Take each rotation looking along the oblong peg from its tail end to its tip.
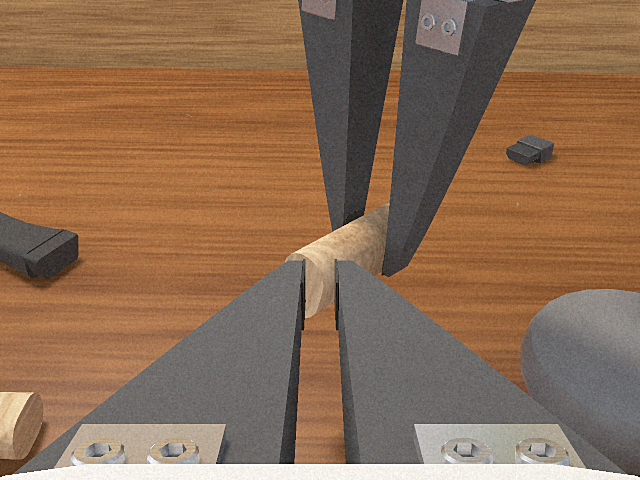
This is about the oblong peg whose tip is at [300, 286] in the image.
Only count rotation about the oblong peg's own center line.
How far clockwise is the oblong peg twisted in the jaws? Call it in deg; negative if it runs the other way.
-12
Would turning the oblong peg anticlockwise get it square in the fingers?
no
